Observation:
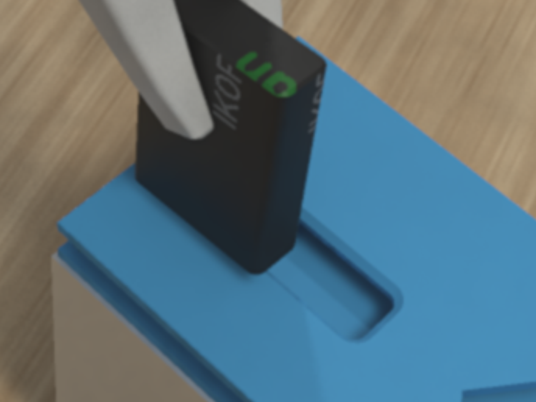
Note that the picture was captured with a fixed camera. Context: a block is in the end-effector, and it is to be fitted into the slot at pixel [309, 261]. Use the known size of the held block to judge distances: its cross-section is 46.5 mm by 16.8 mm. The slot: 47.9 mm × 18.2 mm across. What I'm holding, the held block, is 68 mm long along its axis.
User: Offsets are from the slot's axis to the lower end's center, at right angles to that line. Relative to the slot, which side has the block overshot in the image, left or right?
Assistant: Left
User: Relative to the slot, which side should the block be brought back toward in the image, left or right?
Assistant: Right
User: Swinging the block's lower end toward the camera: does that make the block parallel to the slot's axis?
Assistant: no
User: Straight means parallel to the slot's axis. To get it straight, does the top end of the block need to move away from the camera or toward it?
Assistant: Toward
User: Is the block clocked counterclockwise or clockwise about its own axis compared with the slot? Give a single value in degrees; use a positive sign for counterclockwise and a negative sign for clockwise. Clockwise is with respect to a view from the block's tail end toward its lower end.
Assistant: 0
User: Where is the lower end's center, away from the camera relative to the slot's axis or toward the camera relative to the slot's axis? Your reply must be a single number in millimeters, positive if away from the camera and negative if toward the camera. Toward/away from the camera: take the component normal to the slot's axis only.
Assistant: 7.9
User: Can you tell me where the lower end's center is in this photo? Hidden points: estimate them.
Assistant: (213, 211)
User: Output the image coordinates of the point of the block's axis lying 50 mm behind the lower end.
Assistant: (227, 80)
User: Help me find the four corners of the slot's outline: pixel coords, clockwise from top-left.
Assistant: (220, 224), (266, 185), (402, 298), (355, 341)
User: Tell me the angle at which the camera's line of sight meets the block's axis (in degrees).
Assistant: 39°
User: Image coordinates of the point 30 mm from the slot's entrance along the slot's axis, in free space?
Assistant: (324, 197)
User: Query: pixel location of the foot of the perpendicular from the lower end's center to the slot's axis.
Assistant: (311, 254)
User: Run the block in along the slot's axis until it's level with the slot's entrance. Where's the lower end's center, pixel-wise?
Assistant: (212, 217)
